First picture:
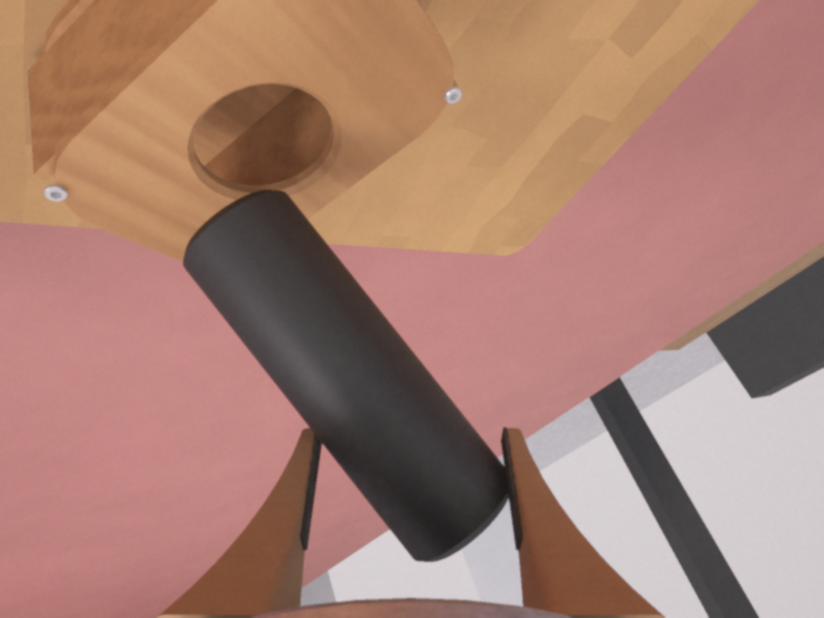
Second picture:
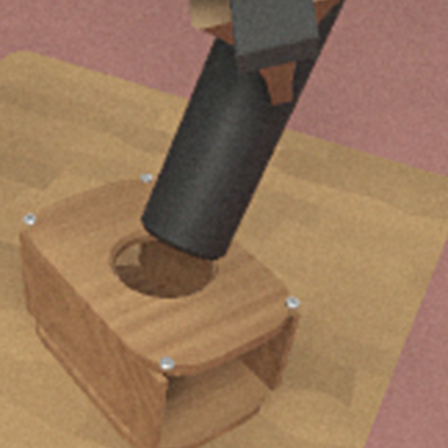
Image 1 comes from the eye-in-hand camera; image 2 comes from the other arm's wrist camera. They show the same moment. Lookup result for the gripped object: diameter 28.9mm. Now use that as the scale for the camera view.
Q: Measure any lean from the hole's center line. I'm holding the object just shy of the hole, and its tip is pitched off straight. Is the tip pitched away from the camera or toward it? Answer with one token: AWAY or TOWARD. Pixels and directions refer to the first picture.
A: TOWARD

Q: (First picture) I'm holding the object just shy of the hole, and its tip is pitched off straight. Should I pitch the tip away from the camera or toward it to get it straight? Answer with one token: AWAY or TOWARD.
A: AWAY

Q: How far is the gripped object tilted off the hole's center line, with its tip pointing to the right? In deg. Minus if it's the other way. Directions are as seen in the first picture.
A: -21

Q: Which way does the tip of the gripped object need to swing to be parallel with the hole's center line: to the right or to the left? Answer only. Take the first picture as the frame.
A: Right

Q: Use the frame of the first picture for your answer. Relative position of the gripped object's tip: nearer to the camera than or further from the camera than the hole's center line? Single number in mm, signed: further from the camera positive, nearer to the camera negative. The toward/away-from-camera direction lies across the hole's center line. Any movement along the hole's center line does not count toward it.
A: 2.9

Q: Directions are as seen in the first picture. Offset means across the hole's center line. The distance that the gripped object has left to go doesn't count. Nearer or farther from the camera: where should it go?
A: nearer

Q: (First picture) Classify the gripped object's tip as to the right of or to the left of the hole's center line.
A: Left

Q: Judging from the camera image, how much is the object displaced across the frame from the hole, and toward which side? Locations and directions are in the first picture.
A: 13.2 mm toward the left

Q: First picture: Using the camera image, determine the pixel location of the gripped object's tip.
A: (232, 225)

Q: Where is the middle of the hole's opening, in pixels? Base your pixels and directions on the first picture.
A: (268, 148)

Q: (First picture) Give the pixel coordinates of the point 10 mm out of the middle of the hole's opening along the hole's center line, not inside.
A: (278, 177)

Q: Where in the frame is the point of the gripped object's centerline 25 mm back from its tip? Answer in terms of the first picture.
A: (299, 309)

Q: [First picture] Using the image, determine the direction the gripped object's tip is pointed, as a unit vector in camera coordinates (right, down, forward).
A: [-0.62, -0.78, 0.03]

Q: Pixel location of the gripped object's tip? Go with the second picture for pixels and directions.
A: (180, 242)

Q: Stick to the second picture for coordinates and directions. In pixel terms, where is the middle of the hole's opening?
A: (164, 261)

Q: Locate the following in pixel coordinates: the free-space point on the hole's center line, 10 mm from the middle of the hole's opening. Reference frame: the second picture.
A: (166, 237)

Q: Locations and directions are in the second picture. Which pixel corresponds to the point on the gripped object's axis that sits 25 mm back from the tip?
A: (214, 165)

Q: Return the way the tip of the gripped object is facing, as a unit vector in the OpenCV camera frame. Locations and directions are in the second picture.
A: [-0.38, 0.83, 0.41]

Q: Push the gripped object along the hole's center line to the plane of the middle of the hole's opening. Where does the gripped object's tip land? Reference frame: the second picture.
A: (174, 287)

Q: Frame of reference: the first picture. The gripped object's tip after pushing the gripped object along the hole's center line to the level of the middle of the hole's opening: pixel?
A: (217, 169)

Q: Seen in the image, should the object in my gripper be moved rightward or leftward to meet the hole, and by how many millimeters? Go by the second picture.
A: Leftward, 4.6 mm
